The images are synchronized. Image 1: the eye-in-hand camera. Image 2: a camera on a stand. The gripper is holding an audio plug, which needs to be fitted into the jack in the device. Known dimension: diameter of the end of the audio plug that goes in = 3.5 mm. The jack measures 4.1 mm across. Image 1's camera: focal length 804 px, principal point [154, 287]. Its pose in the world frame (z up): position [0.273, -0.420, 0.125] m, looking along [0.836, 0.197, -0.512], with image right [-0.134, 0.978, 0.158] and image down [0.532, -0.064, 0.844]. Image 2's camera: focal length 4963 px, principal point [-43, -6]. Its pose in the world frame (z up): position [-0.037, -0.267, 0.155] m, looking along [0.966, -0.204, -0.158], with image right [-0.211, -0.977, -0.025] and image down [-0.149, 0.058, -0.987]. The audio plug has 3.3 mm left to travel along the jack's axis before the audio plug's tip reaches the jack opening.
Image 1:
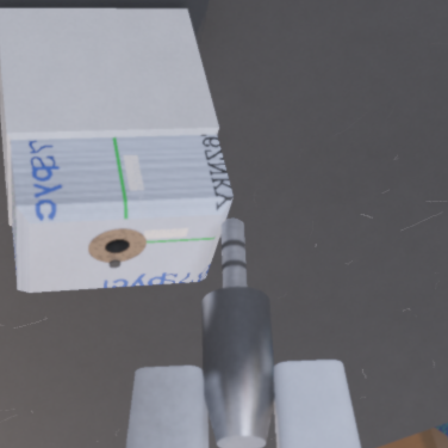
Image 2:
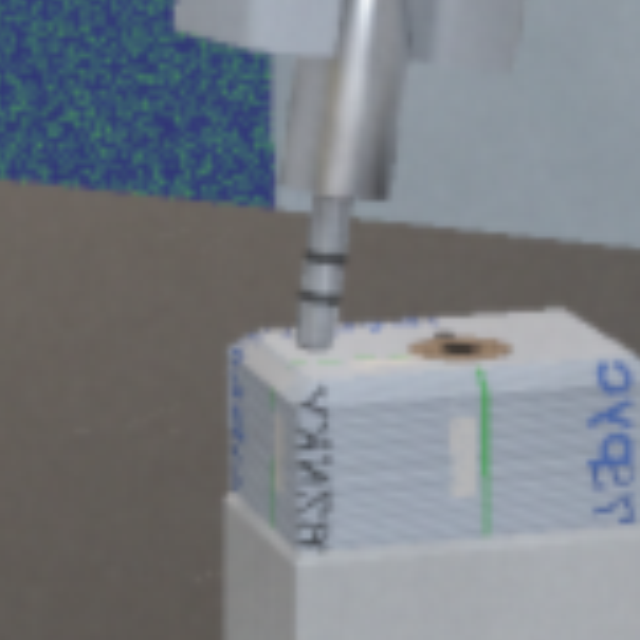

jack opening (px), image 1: [117, 246]
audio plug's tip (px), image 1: [232, 222]
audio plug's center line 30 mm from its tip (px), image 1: [239, 408]
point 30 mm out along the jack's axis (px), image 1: [146, 420]
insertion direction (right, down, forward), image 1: [-0.16, -0.84, 0.51]
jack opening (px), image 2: [460, 349]
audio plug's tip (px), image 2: [312, 349]
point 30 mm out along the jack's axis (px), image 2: [457, 19]
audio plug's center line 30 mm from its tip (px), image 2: [359, 8]
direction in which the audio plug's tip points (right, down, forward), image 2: [-0.13, 0.99, 0.07]
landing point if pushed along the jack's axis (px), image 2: [313, 386]
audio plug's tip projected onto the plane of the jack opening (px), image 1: [227, 205]

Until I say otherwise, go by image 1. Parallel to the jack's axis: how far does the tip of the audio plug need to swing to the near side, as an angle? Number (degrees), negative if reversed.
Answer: 0

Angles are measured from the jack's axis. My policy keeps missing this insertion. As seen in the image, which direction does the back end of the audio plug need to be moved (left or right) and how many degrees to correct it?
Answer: Right, 10 degrees

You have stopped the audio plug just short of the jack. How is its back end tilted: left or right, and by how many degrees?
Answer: Left, 10°

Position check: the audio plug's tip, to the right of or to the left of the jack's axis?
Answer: right

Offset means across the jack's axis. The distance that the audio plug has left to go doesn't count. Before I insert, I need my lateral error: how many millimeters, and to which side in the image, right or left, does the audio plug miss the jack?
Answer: 18 mm, right

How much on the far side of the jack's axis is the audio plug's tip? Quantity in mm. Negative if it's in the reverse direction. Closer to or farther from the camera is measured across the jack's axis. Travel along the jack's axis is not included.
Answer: -5
